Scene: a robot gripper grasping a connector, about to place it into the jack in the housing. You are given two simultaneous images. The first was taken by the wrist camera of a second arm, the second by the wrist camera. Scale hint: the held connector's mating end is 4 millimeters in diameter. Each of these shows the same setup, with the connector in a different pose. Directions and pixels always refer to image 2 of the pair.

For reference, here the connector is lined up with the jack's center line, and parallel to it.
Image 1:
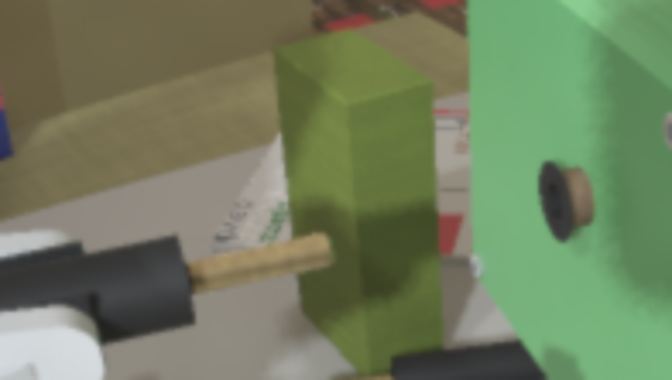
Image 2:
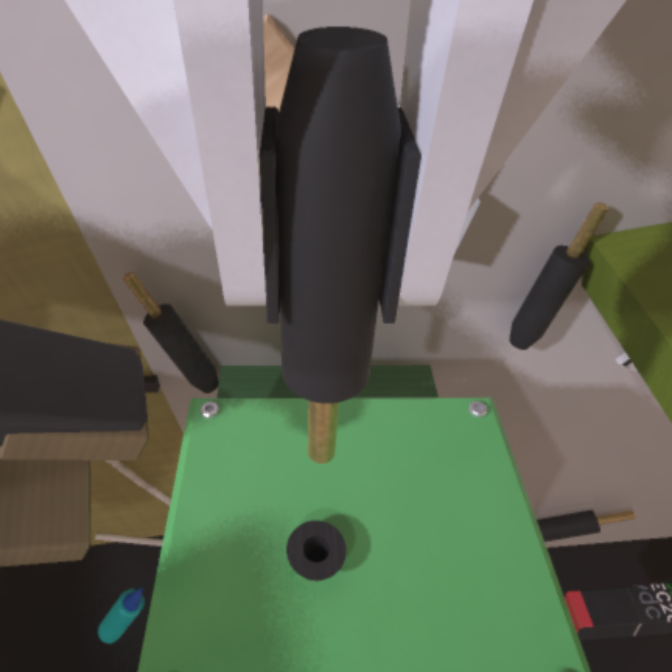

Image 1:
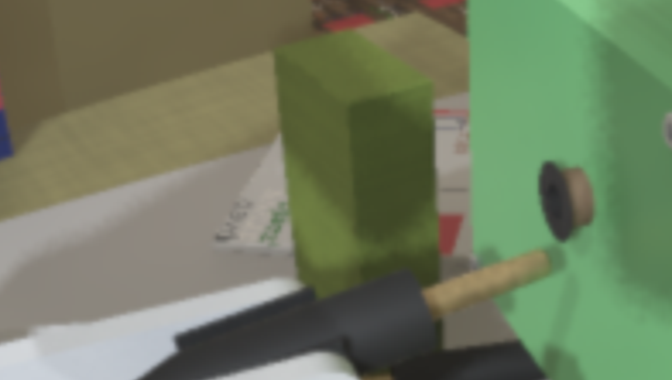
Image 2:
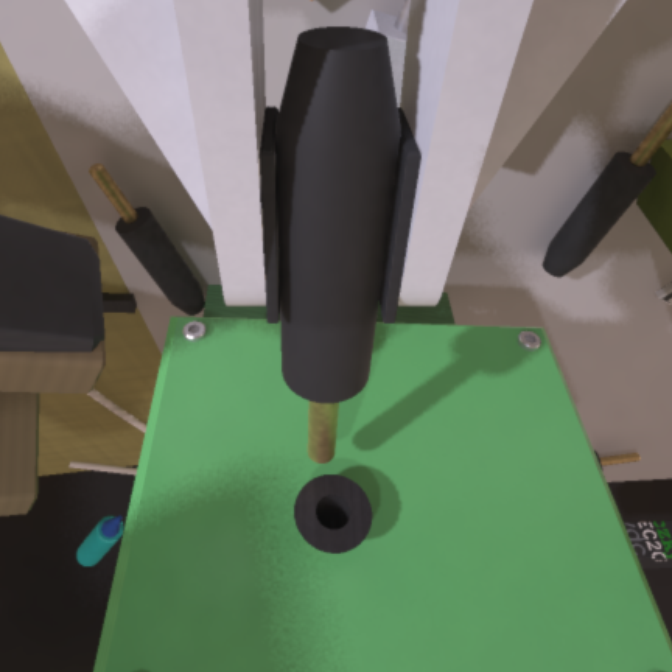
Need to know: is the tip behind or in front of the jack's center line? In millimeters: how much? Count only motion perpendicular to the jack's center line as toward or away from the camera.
7.2 mm behind
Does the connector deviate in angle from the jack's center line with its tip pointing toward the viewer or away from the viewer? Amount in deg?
6 degrees toward
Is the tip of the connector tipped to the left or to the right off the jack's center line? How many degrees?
4 degrees right
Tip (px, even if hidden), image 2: (321, 453)

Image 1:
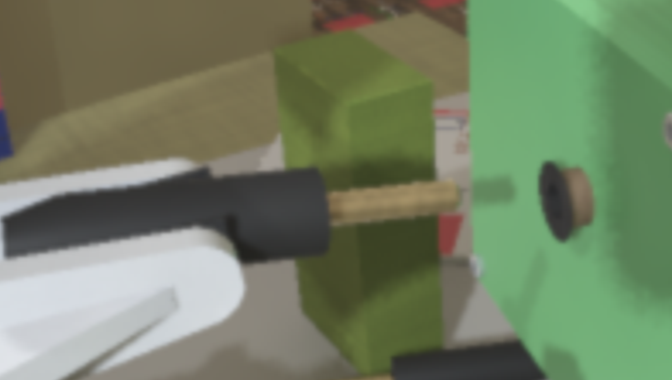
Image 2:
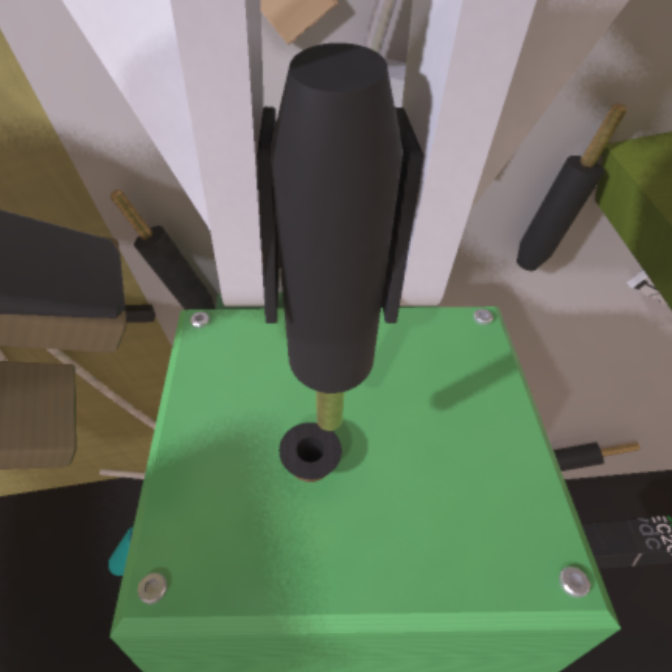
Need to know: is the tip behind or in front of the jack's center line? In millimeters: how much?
1.9 mm in front
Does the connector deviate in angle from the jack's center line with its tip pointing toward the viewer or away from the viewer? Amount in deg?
6 degrees away
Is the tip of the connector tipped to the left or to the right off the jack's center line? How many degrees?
1 degree right
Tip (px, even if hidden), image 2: (329, 420)
